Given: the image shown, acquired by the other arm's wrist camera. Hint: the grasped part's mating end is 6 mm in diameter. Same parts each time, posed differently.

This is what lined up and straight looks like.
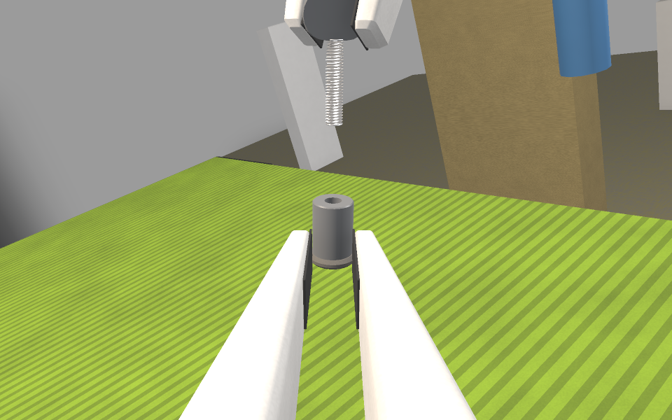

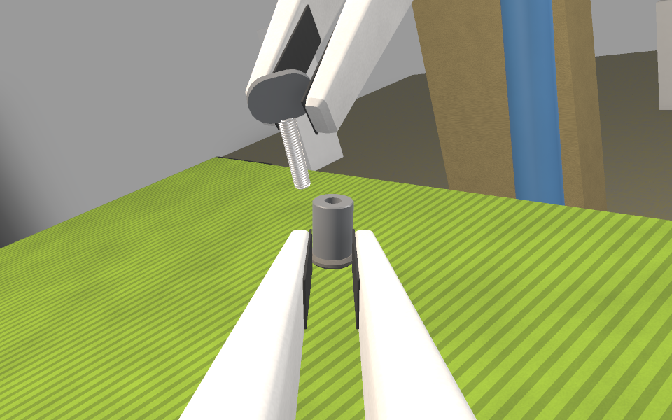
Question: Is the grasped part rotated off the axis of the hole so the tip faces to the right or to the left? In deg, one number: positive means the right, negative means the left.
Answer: 9.9
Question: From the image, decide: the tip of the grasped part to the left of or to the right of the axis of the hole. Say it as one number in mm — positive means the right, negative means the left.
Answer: -11.0
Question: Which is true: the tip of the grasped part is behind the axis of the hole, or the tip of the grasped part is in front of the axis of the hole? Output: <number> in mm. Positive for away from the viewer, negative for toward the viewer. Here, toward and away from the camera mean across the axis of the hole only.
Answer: -0.4
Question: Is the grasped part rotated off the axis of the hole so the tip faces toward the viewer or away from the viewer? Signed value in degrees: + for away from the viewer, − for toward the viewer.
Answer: 18.3
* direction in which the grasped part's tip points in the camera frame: [0.15, 0.76, 0.64]

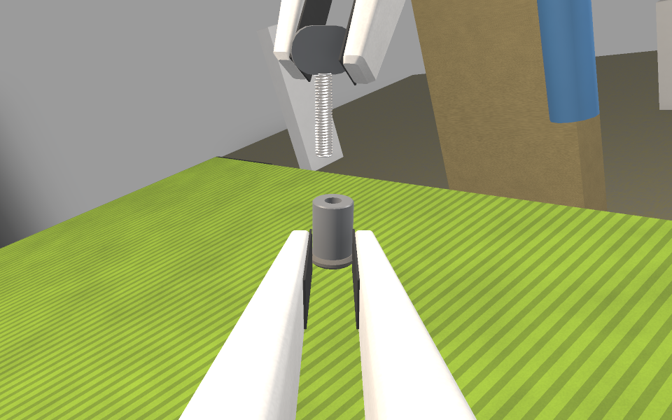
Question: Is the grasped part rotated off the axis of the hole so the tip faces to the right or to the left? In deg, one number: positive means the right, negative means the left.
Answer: 0.5
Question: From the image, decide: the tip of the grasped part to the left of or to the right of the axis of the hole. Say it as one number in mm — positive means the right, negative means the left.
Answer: -3.4
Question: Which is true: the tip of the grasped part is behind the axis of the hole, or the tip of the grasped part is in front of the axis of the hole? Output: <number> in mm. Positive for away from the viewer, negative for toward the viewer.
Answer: -1.9
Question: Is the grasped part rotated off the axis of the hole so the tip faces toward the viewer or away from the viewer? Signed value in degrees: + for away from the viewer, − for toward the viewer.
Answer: -0.2
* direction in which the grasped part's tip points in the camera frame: [0.00, 0.93, 0.36]

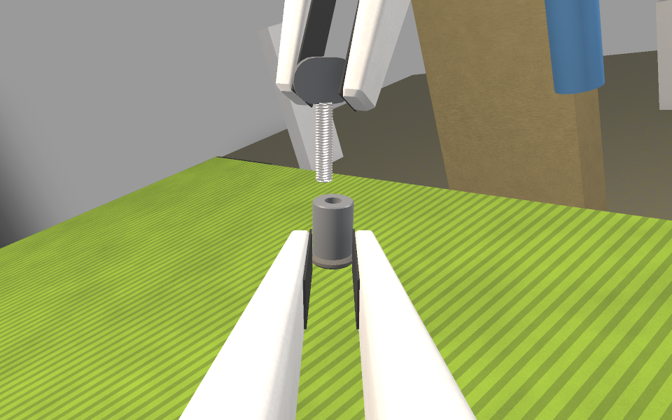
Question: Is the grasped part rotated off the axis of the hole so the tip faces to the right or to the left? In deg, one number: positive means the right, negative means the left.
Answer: 0.0
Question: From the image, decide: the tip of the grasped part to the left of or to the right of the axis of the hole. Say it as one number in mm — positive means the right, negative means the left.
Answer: -3.3
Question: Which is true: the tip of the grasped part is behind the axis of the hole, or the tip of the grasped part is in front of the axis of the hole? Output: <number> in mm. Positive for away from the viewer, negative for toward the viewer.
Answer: 0.1
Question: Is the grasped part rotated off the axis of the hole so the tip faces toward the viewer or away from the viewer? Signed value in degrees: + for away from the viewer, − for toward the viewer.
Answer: 0.0
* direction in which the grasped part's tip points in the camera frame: [-0.01, 0.93, 0.37]

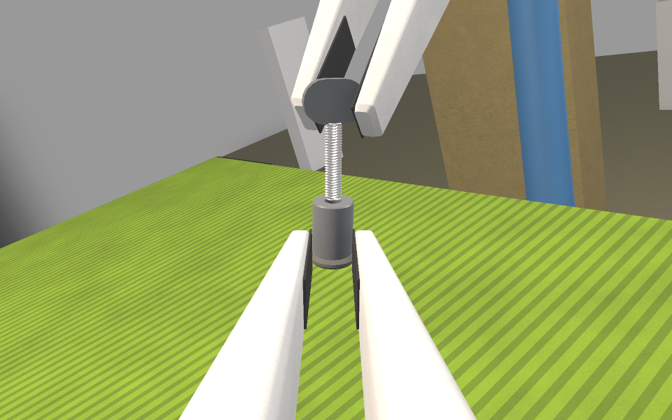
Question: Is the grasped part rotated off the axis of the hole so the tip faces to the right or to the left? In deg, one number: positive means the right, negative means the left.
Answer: 0.3
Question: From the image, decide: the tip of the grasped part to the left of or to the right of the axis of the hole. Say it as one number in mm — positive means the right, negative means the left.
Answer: 0.0
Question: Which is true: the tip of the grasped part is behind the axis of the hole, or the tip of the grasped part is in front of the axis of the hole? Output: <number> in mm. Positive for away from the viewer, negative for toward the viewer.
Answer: 0.0
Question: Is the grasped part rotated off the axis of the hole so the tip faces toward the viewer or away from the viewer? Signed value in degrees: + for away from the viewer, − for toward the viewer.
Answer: -0.1
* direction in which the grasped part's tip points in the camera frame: [-0.01, 0.93, 0.37]

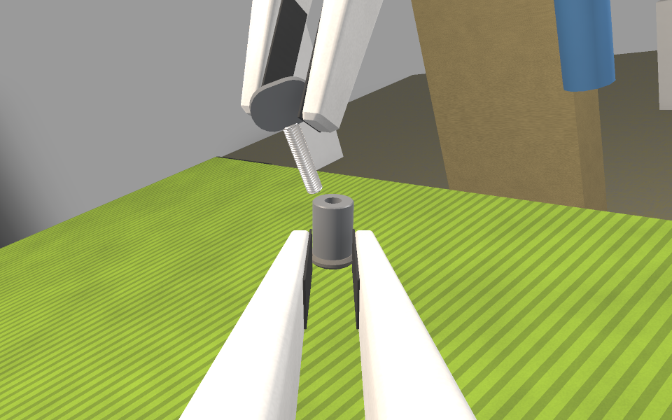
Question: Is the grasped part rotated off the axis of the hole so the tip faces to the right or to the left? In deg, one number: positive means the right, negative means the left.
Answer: 16.8
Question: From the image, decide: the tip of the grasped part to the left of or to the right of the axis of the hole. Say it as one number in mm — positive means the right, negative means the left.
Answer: -6.7
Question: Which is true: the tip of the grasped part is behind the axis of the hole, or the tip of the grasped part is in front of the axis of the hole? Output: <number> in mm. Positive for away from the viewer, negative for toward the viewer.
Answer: 1.0
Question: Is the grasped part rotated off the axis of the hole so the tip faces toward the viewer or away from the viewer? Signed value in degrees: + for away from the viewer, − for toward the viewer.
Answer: 16.2
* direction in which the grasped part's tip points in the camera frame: [0.27, 0.76, 0.59]

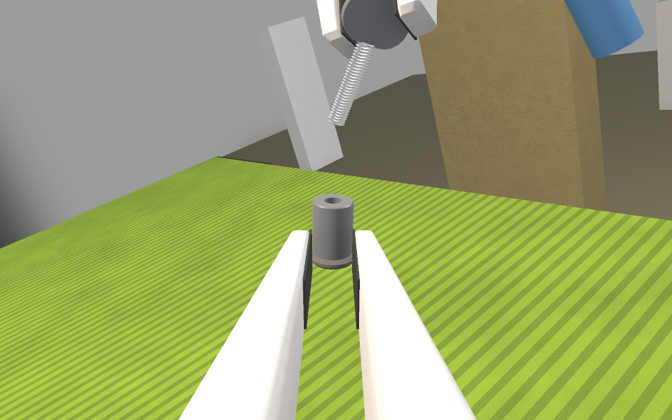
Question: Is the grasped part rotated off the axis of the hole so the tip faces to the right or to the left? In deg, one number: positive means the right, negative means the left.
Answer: -19.6
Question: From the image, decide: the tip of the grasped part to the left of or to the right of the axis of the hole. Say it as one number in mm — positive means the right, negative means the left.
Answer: 0.5
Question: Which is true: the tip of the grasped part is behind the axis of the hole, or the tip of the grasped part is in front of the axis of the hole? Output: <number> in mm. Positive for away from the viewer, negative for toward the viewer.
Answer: -3.3
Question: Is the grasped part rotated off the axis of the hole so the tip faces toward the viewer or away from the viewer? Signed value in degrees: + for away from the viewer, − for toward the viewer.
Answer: 9.7
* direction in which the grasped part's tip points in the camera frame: [-0.35, 0.80, 0.49]

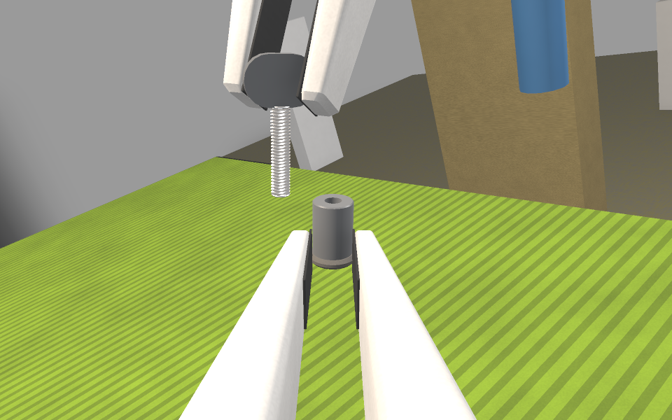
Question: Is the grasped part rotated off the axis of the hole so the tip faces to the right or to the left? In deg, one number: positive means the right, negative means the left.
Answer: -1.6
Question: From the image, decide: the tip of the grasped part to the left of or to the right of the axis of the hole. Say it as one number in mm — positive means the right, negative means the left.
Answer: -17.6
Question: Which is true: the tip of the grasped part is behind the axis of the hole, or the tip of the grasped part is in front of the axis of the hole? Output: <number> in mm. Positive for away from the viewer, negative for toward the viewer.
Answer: -22.1
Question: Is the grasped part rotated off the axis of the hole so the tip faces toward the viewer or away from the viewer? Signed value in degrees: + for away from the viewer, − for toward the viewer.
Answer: 0.7
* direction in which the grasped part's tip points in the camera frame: [-0.04, 0.93, 0.38]
